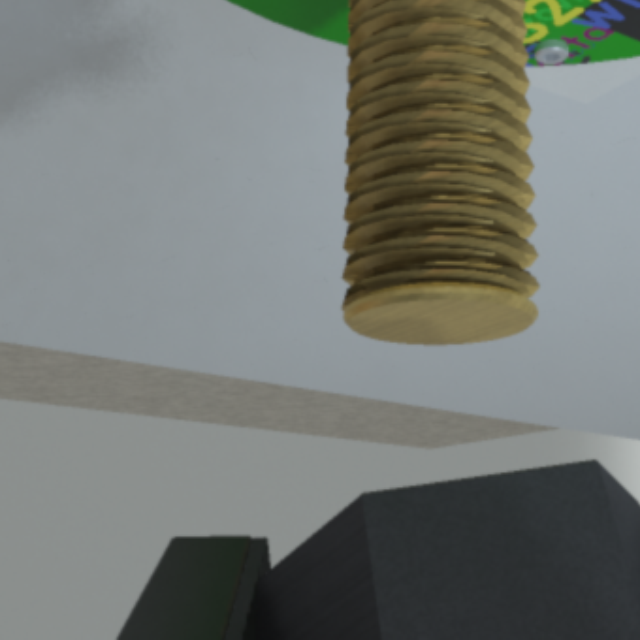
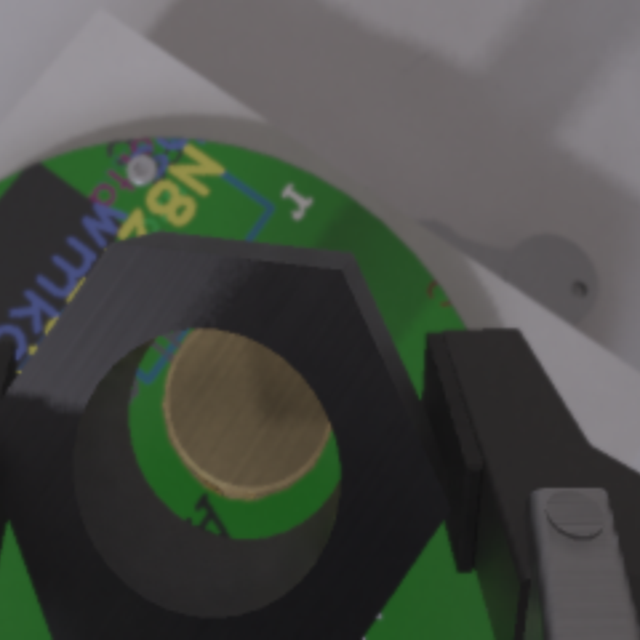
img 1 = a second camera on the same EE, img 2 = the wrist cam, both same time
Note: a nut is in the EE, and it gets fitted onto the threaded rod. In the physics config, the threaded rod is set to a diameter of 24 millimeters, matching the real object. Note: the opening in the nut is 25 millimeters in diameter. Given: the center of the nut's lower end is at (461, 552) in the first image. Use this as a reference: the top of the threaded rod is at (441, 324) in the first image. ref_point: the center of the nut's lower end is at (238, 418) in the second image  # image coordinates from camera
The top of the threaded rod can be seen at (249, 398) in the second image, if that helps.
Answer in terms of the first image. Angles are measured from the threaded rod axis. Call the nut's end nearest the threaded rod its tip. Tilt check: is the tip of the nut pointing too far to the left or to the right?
left
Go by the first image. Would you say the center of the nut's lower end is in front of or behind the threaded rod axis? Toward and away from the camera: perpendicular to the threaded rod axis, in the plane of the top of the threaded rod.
in front
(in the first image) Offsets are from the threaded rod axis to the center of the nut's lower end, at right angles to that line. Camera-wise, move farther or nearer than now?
Farther
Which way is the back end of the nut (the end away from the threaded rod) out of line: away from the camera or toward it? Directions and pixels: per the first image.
Toward it
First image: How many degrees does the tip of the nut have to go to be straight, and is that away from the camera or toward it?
17°, toward the camera
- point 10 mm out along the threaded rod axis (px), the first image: (442, 409)
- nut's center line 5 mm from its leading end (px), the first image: (470, 599)
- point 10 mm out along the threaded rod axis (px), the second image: (251, 390)
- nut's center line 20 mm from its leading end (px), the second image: (204, 468)
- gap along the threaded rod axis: 25.8 mm
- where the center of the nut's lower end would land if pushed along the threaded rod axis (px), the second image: (236, 434)
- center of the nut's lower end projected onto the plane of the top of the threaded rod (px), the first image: (456, 314)
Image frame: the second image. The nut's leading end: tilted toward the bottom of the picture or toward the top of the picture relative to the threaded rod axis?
up
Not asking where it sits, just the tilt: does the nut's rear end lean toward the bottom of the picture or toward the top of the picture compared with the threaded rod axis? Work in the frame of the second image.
down
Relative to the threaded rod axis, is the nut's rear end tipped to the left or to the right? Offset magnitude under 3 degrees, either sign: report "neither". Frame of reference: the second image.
left
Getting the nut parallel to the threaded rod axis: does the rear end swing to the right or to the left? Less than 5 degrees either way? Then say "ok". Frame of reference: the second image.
right
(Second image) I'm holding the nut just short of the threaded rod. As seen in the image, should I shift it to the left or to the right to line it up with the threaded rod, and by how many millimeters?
To the right, 1.8 mm
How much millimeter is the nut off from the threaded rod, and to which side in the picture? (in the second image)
1.8 mm to the left
